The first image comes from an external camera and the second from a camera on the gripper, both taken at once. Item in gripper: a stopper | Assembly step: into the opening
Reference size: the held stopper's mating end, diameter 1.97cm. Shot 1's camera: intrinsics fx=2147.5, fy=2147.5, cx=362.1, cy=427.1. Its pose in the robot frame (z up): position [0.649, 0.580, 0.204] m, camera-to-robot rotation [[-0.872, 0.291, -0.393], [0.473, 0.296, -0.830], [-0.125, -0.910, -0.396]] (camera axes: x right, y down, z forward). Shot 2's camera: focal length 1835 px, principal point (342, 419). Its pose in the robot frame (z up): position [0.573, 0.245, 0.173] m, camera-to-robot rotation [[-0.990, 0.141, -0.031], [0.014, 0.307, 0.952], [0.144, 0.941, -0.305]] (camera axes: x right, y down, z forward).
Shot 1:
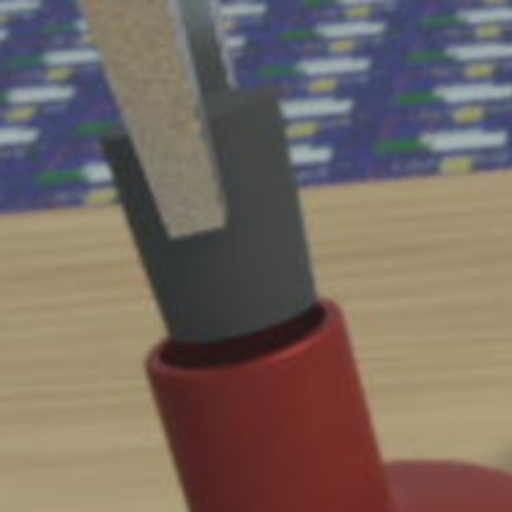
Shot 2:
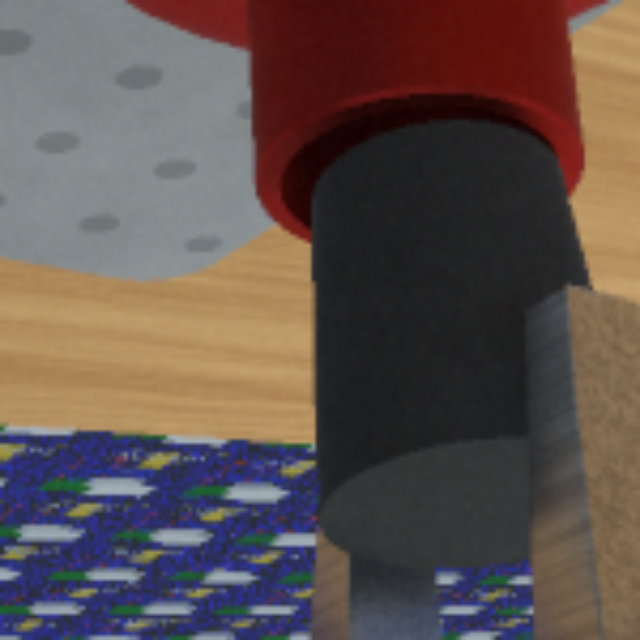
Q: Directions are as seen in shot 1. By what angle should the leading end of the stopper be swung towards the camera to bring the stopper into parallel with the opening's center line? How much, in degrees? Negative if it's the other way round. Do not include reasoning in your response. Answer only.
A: -3.6
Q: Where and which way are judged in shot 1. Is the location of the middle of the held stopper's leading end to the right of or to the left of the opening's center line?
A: Right
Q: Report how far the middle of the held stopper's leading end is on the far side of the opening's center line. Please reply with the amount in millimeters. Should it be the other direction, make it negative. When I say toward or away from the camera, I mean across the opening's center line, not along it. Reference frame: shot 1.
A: +1.4
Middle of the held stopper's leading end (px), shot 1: (242, 315)
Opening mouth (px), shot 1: (242, 333)
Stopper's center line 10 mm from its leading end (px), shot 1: (220, 232)
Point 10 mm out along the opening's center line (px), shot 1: (218, 252)
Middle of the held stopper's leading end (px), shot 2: (437, 194)
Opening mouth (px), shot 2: (420, 182)
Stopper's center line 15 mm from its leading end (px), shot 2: (461, 381)
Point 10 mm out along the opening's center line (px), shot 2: (430, 307)
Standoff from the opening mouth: 1.7 mm
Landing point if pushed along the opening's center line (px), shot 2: (435, 174)
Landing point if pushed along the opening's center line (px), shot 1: (246, 328)
